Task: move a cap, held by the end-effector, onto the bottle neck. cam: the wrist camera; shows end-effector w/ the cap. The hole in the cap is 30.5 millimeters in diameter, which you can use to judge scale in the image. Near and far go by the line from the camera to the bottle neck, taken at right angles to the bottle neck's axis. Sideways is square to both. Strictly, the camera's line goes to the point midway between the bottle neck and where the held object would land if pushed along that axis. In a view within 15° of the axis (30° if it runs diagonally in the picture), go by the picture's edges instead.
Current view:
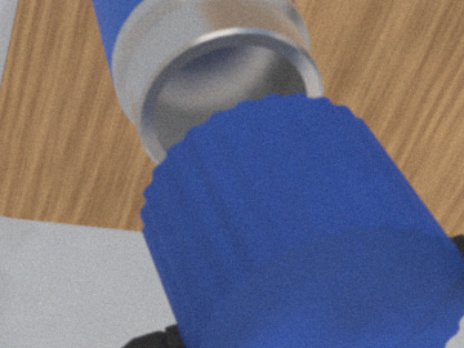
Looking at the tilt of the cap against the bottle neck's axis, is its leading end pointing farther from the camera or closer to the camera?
Closer
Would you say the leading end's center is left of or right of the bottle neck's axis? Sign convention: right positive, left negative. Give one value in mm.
-0.6
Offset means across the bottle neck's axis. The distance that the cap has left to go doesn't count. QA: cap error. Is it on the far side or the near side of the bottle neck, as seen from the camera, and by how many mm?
Far side, 1.4 mm
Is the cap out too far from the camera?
Yes
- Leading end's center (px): [259, 195]
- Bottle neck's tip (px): [230, 112]
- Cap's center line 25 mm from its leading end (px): [329, 324]
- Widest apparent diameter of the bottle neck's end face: 184 px
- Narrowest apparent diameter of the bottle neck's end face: 144 px
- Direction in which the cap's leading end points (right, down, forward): [-0.17, -0.61, 0.78]
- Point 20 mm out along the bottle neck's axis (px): [263, 192]
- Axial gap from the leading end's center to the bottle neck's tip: 18.5 mm
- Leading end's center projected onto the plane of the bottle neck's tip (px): [229, 120]
